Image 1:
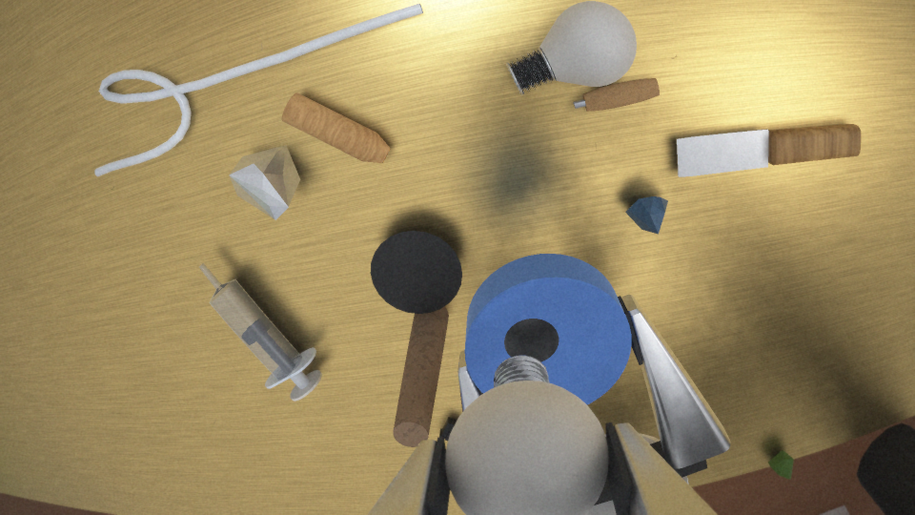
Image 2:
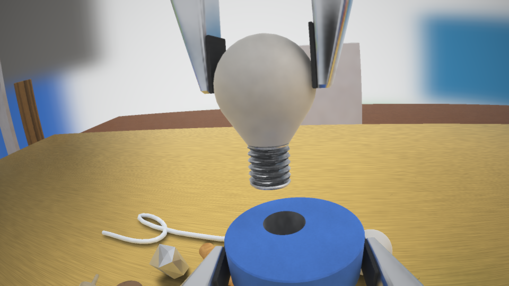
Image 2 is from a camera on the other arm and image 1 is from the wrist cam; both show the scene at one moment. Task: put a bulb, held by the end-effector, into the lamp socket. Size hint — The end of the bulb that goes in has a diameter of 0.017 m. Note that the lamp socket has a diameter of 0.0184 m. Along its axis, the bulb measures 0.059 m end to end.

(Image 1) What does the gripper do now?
Swing the bulb's back end 7 deg away from the viewer, pivoting on its leading end. Move the bulb 5 mm to the right. Then slide it straight in.
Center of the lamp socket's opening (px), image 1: (531, 341)
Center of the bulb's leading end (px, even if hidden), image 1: (520, 378)
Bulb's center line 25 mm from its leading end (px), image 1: (524, 425)
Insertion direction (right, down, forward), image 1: [0.05, -0.41, 0.91]
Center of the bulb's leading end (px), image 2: (270, 183)
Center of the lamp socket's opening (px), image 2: (284, 222)
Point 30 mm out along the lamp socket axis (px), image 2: (279, 157)
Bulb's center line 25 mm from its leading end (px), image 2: (267, 121)
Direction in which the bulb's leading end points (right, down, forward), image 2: [0.06, 0.98, 0.20]
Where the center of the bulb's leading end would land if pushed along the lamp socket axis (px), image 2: (273, 221)
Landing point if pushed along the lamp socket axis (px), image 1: (517, 343)
